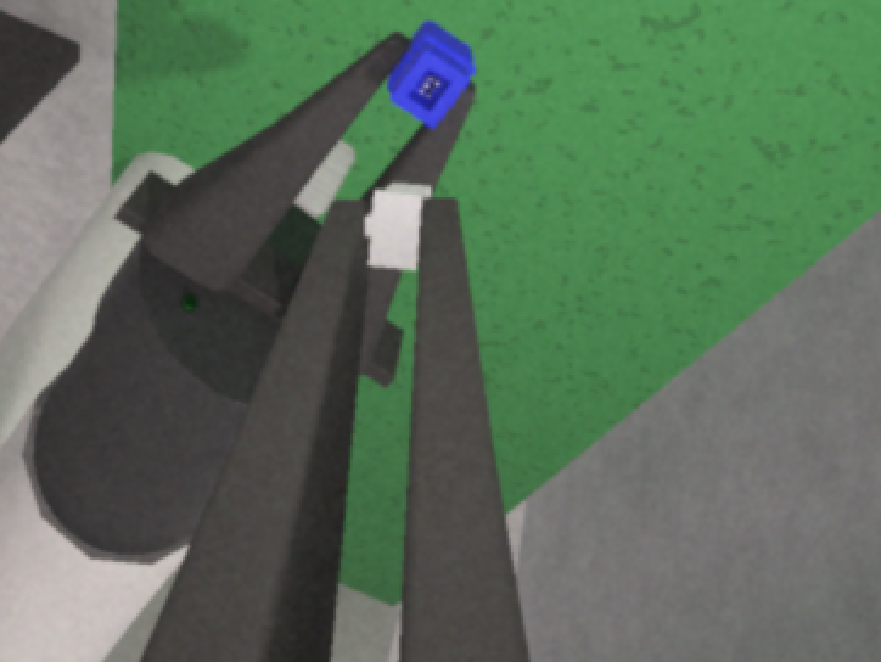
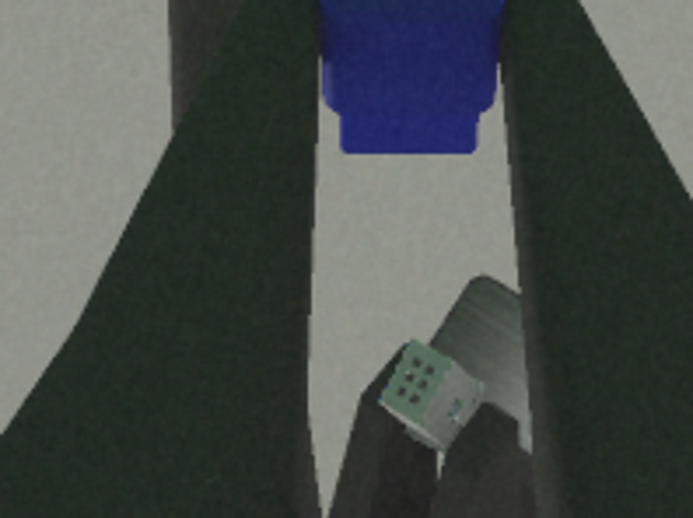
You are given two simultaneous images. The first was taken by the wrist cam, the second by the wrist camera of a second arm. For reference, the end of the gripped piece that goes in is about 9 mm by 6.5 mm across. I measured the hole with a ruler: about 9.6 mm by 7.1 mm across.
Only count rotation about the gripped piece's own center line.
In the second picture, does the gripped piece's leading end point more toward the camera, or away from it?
Toward

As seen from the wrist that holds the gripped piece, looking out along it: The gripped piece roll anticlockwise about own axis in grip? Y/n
No

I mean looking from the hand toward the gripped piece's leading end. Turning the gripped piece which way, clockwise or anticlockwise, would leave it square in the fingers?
Anticlockwise

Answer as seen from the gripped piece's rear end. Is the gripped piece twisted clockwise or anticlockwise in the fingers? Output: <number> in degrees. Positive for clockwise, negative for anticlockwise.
5.8
